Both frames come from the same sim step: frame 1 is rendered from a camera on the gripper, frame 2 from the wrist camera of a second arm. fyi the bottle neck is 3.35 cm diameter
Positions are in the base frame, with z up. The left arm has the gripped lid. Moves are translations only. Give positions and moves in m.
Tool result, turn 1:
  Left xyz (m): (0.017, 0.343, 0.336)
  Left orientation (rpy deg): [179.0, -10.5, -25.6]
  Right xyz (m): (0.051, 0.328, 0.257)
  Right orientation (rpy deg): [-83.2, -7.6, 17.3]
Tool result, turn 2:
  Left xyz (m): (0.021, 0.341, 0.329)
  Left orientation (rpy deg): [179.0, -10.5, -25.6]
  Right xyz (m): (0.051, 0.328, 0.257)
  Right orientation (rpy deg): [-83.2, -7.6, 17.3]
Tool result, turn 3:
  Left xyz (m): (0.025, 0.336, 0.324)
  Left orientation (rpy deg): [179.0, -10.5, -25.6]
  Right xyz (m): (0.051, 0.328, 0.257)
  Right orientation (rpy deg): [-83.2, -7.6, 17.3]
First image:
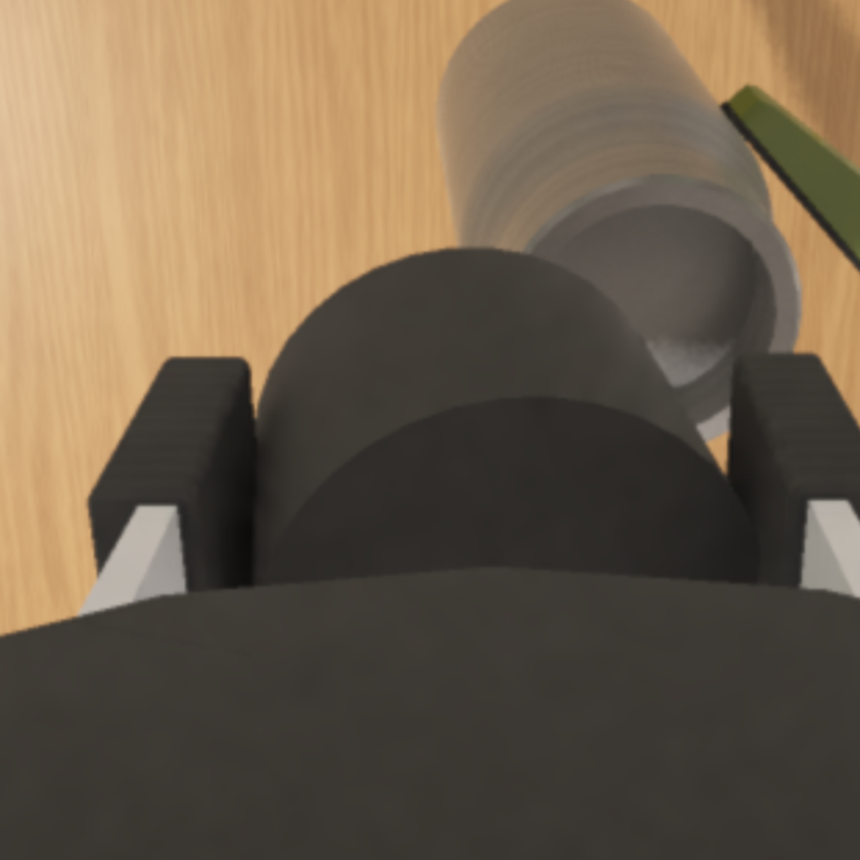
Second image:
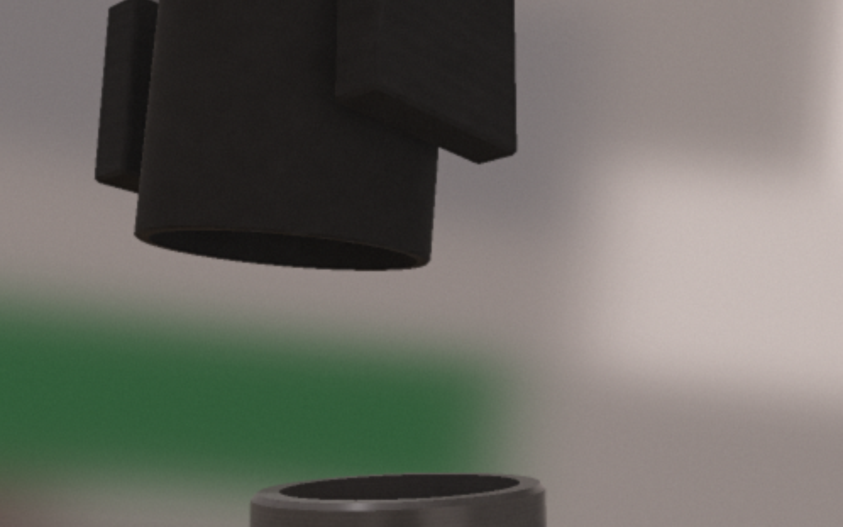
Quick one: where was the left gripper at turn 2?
(0.021, 0.341, 0.329)
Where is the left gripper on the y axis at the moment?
0.336 m
